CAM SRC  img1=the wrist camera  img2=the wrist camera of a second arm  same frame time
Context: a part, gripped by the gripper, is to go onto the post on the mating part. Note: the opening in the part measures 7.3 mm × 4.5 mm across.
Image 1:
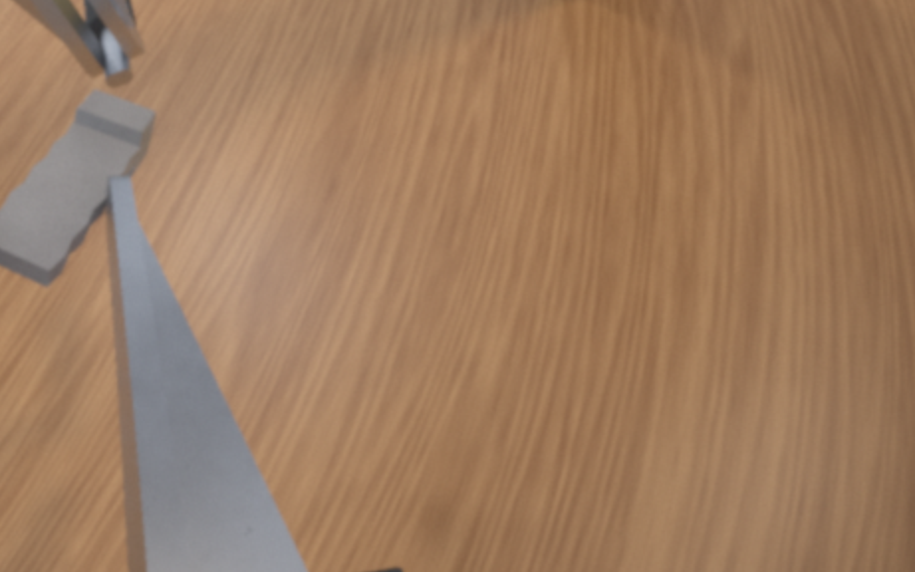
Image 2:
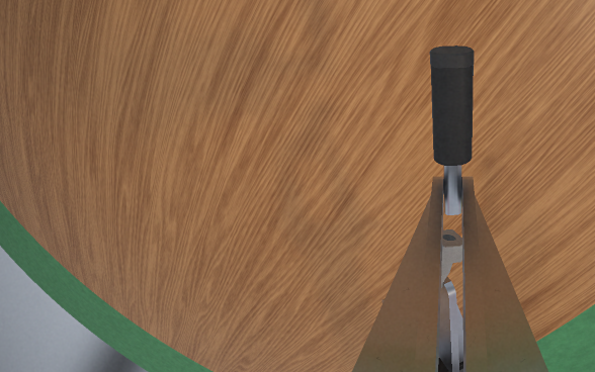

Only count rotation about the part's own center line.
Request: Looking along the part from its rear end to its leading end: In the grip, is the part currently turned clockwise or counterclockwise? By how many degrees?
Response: Clockwise, 6.2°

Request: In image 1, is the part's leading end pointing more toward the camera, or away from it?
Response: Away

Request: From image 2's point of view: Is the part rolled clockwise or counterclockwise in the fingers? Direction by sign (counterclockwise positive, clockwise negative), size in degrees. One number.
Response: 6.2
